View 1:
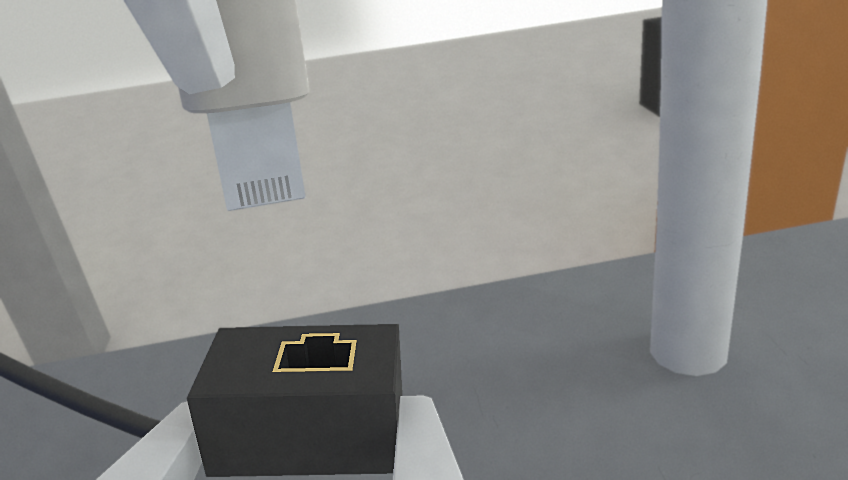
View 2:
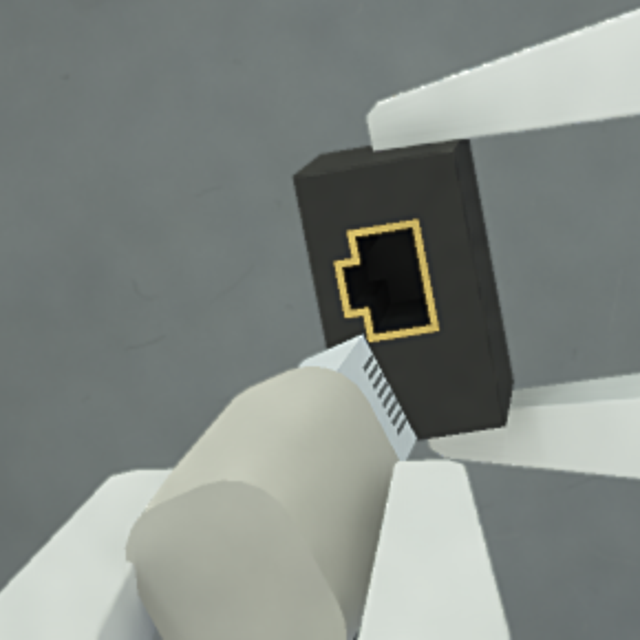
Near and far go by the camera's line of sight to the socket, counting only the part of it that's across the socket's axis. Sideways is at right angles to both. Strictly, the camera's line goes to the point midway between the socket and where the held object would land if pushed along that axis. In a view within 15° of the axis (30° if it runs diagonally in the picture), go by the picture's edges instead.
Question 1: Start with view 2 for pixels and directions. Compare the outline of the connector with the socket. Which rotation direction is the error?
Counterclockwise
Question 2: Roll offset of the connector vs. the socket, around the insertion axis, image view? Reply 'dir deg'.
ccw 16.0
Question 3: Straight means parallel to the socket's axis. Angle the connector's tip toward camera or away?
away
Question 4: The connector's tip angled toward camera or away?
toward
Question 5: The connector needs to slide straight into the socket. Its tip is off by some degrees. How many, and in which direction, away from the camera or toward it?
6.7 degrees, toward the camera.
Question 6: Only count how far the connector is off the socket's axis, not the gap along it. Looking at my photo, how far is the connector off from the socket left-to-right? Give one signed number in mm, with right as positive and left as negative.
+2.9 mm
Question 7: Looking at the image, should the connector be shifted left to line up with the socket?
Yes
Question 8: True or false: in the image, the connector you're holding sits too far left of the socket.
False
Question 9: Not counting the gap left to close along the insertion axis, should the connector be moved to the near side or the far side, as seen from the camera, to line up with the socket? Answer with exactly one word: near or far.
near
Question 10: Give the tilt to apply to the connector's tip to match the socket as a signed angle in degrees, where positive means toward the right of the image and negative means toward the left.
-2.5°
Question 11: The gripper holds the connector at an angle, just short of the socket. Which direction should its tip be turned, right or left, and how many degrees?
Left, 2.5 degrees
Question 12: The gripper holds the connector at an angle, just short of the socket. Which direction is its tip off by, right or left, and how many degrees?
Right, 2.5 degrees
